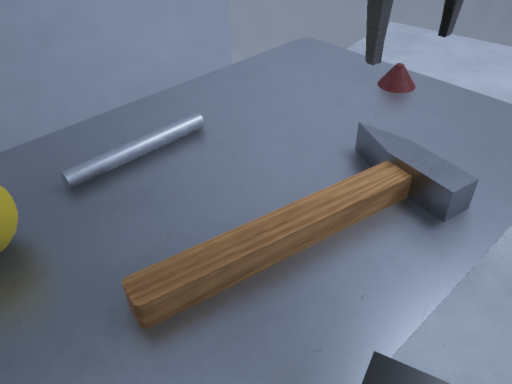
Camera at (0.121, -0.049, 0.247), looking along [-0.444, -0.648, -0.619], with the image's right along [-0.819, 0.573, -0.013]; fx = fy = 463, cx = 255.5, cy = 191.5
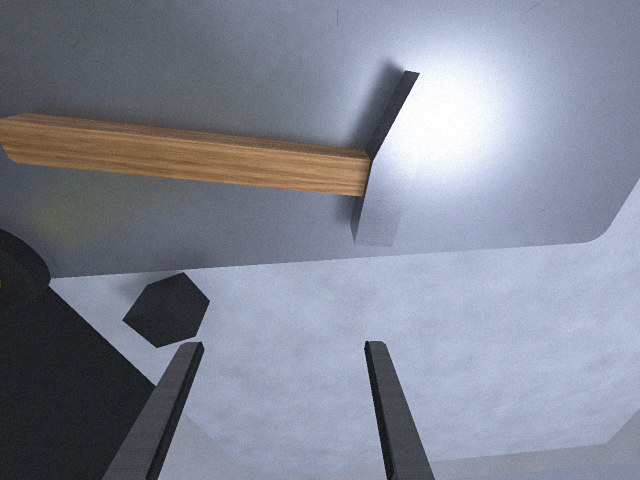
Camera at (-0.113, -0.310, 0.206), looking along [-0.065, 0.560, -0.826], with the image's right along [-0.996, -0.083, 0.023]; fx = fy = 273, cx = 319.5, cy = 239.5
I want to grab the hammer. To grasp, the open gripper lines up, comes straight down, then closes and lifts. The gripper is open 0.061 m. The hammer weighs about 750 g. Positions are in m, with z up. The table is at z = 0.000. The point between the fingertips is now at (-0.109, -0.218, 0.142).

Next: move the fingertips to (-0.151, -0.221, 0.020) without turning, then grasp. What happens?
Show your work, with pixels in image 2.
Open fingertips: (314, 201) and (395, 202)
Their height above the table: 0.020 m
Way in: a finger hits the hammer at (399, 205).
Answer: A finger hits the hammer on the way in.

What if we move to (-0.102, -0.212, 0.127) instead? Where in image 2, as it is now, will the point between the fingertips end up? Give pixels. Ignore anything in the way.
(272, 320)
